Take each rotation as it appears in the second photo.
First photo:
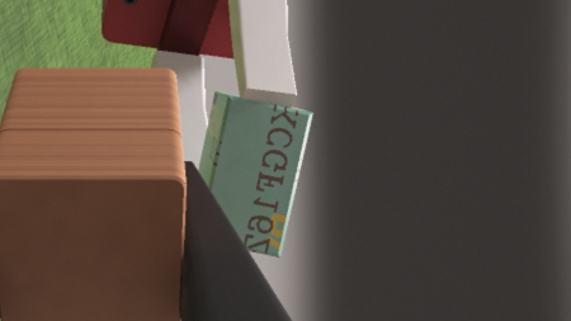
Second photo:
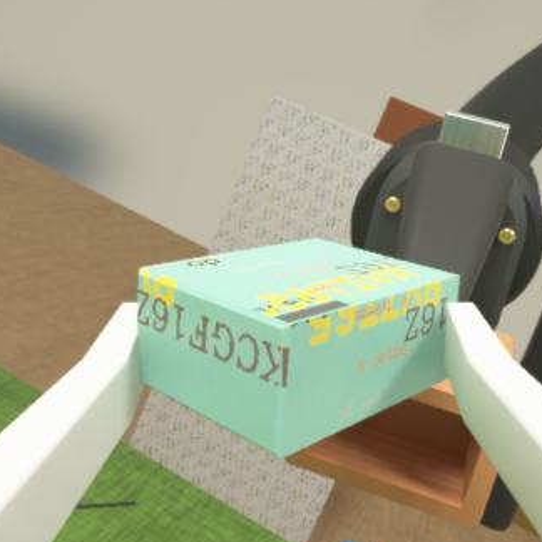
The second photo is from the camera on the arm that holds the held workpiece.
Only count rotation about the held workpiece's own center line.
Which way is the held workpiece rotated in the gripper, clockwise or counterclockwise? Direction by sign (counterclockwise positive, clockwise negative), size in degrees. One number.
-6
